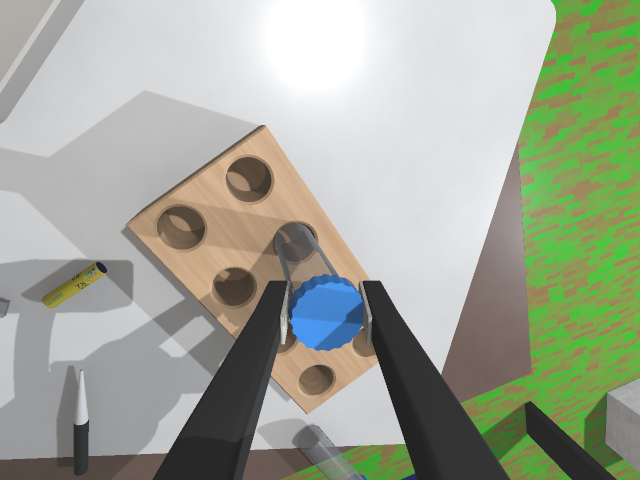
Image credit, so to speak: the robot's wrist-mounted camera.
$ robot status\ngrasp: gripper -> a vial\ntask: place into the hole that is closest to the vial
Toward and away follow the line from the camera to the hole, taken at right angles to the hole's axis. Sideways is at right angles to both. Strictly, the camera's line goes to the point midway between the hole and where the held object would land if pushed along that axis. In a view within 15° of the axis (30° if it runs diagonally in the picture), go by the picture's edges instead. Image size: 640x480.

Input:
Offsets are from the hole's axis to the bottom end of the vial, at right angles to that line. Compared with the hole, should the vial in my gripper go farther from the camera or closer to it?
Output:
It should go farther from the camera.
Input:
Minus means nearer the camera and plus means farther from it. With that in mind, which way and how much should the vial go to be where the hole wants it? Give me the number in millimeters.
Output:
+2.5 mm
